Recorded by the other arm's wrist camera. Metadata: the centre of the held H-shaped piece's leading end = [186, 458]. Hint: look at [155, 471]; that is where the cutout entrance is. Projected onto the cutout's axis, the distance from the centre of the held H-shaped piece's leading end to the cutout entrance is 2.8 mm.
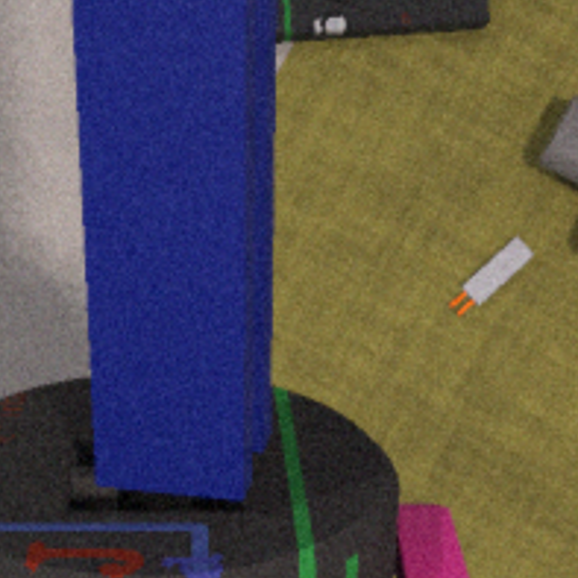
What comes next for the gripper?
Roll the held H-shaped piece 13° counterclockwise, as seen from its tail end. Shift the held H-shaped piece 3.5 mm left and 2.7 mm away from the camera. Then push it straight in.
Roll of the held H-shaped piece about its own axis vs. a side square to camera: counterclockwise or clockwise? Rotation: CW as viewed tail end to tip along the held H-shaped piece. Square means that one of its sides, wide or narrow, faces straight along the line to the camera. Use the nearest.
Clockwise
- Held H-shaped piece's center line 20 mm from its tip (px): [183, 287]
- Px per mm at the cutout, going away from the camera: 4.0
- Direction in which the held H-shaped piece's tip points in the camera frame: [0.00, 0.90, 0.44]
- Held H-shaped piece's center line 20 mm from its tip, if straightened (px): [186, 285]
